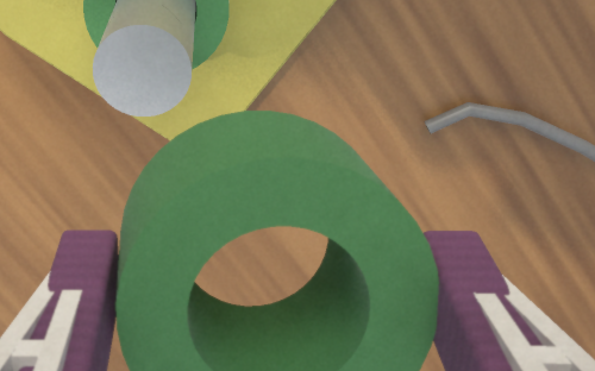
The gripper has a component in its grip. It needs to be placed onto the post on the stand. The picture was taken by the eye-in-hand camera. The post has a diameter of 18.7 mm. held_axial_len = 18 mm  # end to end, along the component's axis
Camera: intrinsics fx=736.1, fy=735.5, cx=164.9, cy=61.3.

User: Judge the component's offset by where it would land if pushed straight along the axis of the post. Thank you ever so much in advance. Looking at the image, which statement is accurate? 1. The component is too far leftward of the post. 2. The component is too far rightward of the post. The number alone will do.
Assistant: 2
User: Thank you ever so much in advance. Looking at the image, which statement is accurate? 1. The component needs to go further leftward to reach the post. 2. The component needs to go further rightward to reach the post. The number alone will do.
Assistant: 1
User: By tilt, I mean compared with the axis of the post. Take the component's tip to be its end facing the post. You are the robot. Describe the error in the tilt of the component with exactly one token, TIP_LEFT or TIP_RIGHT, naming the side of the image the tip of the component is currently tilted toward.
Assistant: TIP_LEFT
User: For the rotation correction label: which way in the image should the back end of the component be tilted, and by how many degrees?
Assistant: Left, 5°
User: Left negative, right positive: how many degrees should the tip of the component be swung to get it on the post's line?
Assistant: 5°
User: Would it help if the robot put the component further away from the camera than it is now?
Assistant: No
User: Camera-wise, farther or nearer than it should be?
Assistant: Farther
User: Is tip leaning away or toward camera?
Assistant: away
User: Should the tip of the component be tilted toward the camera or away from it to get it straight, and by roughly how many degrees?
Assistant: Toward the camera, 10°
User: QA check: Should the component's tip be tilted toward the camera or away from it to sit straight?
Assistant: The tip should be tilted 10° toward the camera.
